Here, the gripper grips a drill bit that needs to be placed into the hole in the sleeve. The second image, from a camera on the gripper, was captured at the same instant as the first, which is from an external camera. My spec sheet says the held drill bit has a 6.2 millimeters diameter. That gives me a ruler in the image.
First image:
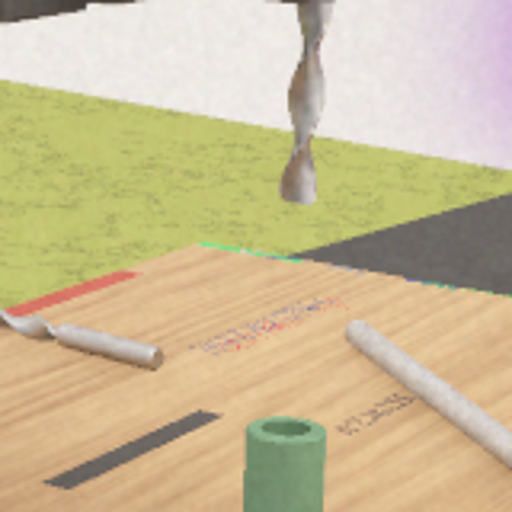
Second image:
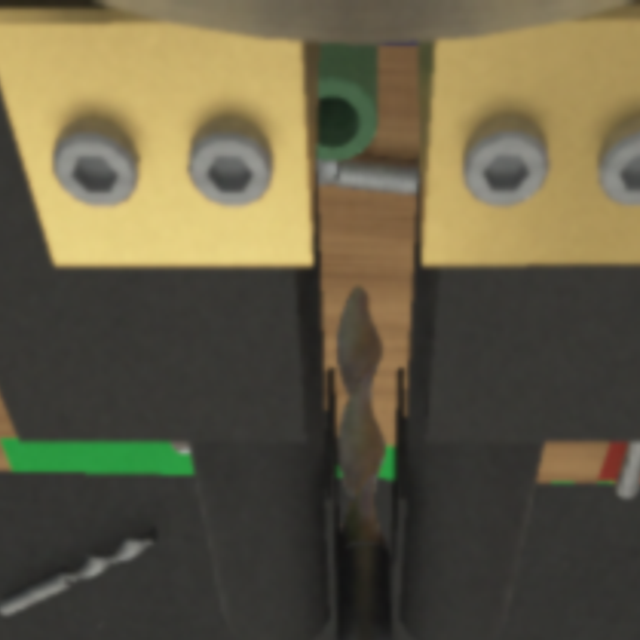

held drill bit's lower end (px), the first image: (296, 201)
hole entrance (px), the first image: (286, 428)
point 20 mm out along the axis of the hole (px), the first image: (291, 313)
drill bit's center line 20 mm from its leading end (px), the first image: (307, 81)
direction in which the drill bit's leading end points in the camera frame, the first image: [-0.10, 0.95, 0.29]
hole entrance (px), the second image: (331, 122)
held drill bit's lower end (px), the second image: (358, 303)
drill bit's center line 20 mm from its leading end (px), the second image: (361, 427)
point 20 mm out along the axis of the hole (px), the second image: (329, 219)
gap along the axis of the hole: 37.9 mm
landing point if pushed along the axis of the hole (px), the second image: (361, 108)
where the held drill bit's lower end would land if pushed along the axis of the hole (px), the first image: (287, 419)
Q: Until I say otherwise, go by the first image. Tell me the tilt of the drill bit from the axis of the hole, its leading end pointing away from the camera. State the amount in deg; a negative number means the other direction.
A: 0
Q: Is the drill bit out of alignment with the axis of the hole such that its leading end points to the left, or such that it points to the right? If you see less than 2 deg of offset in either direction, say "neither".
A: left
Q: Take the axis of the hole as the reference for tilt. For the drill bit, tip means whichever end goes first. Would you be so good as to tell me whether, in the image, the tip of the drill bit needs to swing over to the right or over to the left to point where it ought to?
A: It needs to swing 3° over to the right.
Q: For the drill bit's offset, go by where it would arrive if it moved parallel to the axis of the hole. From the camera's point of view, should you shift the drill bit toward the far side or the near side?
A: The near side
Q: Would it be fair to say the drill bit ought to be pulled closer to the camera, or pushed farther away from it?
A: pulled
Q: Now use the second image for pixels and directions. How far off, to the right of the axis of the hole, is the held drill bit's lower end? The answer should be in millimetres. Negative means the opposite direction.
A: 4.3
